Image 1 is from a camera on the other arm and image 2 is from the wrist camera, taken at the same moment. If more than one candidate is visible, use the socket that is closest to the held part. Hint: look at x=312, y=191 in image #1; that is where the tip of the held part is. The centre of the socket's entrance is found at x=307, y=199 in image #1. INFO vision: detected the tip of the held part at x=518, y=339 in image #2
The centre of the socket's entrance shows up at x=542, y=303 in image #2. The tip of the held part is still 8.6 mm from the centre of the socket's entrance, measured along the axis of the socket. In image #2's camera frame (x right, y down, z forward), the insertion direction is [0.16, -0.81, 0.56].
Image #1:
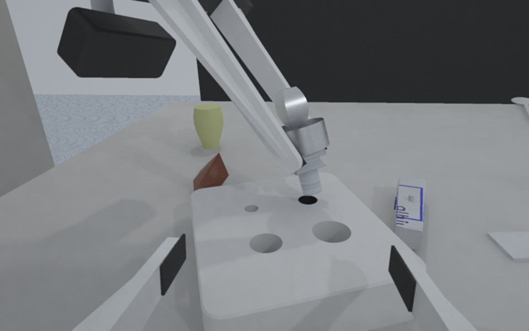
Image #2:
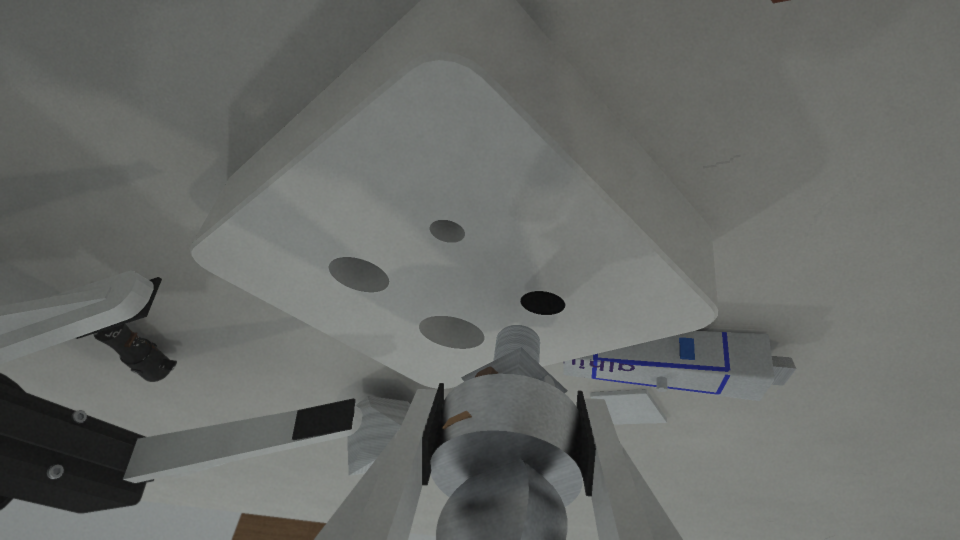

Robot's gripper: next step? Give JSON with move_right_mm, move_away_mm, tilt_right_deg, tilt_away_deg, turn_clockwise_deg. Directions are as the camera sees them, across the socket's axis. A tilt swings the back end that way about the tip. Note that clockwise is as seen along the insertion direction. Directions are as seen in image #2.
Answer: {"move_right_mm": 4.9, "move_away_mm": -4.9, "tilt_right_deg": -2, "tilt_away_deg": 17, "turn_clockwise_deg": 0}
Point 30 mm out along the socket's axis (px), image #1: x=308, y=152
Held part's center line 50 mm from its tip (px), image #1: x=290, y=104
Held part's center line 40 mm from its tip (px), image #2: x=504, y=485
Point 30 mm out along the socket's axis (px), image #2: x=529, y=417
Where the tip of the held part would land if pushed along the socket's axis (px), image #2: x=522, y=310
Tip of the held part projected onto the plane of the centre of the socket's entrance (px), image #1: x=312, y=205

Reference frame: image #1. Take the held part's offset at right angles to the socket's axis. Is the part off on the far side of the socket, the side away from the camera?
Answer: No

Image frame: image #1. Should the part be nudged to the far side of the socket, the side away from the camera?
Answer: Yes

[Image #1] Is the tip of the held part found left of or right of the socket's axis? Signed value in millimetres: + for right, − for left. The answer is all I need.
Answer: 2.7

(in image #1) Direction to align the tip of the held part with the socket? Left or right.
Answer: Left
